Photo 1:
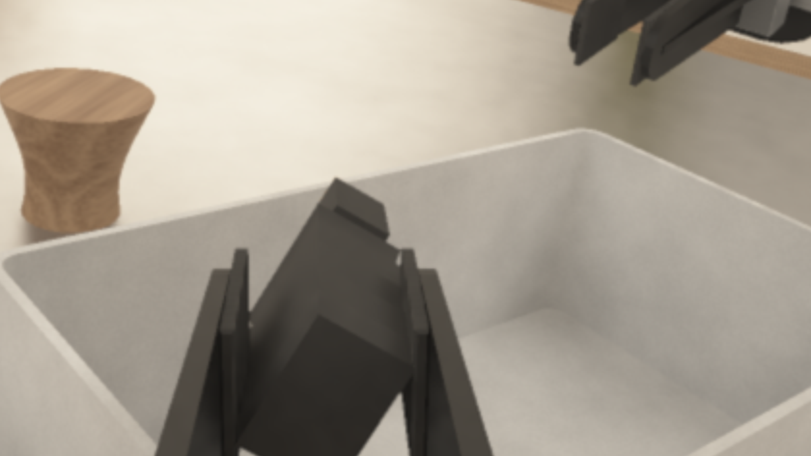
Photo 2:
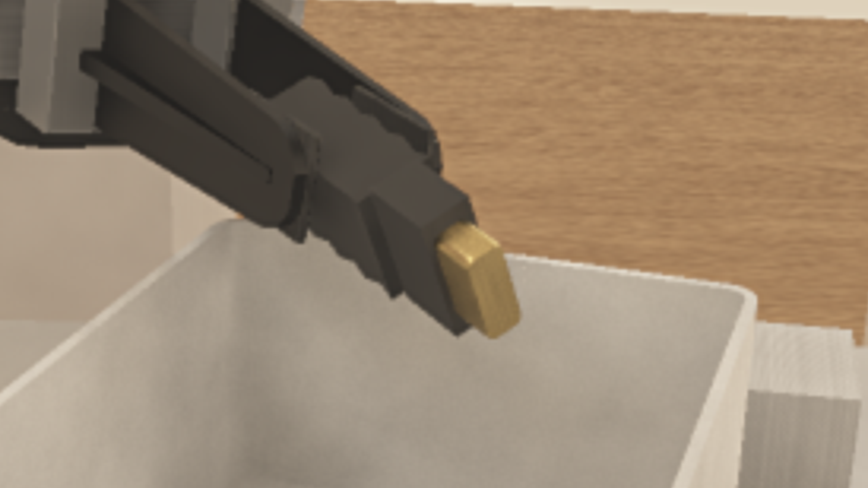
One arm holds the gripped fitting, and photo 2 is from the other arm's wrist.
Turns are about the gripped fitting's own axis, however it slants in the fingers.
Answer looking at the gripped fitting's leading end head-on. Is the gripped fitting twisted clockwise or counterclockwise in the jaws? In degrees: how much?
counterclockwise, 30.7 degrees

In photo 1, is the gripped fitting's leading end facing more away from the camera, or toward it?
away
